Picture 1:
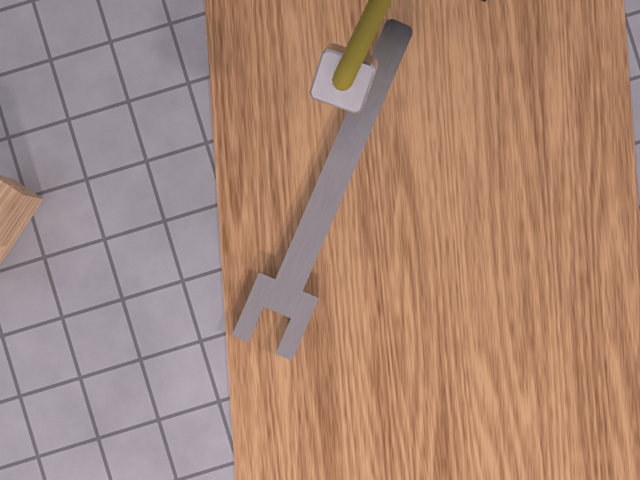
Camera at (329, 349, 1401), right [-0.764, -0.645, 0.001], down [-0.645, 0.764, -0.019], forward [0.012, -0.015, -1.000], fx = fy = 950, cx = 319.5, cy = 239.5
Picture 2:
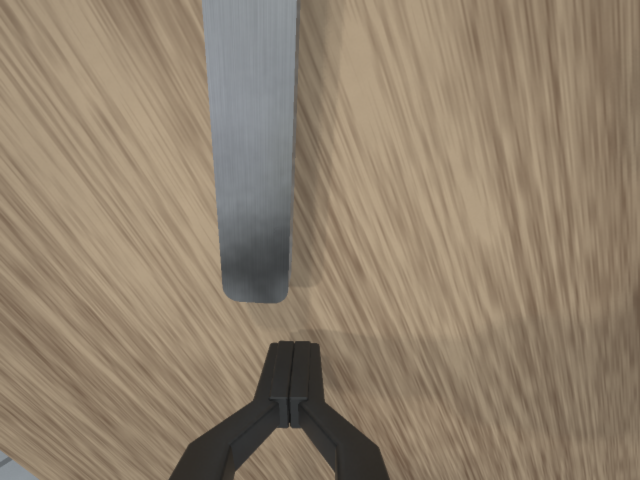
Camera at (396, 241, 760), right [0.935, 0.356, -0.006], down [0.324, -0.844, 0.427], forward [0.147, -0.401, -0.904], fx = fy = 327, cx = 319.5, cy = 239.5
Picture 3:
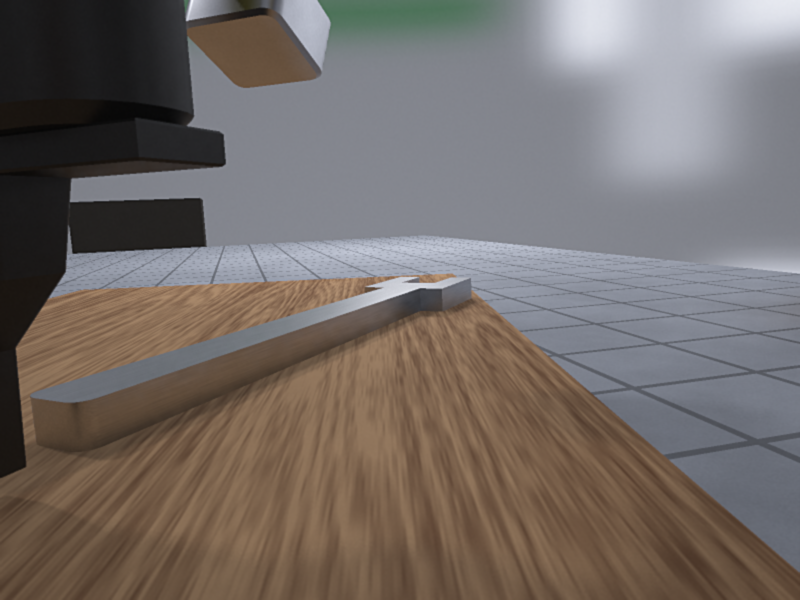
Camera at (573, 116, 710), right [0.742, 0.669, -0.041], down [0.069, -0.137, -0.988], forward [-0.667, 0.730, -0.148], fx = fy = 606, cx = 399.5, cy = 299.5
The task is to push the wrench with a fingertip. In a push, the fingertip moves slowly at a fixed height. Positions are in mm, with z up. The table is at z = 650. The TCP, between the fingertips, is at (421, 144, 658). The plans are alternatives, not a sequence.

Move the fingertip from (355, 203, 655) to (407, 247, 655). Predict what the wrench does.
It slides, and turns counterclockwise by about 20° (seen from above).

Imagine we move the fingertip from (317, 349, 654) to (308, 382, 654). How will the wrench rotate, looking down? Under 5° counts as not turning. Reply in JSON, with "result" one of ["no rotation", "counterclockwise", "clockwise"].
{"result": "no rotation"}

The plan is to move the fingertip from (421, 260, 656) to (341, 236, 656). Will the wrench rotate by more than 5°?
Yes.

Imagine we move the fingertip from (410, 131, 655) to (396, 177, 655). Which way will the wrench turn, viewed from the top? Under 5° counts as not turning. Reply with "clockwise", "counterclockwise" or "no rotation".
no rotation

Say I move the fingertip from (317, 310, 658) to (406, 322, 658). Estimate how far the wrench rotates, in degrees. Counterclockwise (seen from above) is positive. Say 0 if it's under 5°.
-22

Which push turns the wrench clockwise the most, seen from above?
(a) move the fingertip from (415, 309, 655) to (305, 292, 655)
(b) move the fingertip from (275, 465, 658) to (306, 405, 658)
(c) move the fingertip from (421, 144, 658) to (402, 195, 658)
(a)
